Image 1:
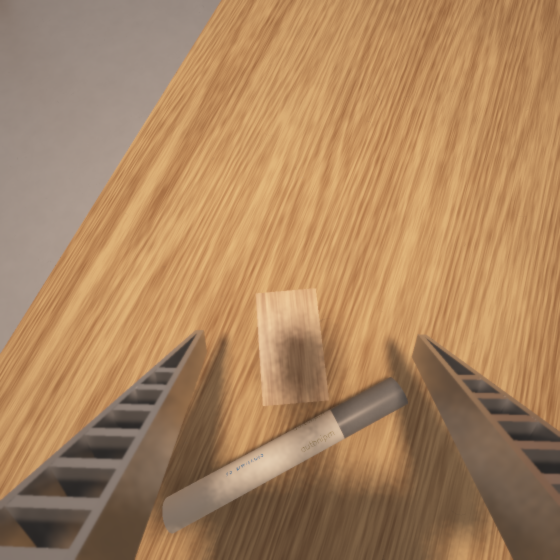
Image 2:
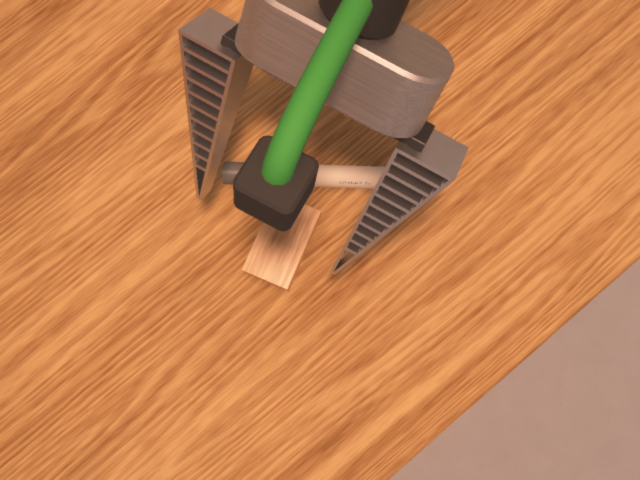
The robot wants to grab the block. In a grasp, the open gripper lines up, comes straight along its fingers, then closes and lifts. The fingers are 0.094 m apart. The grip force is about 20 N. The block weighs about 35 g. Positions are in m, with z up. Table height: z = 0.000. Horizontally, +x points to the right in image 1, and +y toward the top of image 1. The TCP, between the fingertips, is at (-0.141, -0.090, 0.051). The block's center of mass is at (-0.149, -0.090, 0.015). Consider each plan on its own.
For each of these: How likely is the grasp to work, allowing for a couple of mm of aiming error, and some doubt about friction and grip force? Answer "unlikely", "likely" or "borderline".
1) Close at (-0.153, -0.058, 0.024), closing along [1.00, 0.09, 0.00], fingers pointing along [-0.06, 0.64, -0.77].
likely
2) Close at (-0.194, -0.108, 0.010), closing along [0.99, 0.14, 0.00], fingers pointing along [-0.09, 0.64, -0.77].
unlikely
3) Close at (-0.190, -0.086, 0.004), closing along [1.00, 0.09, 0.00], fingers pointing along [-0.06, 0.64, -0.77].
unlikely
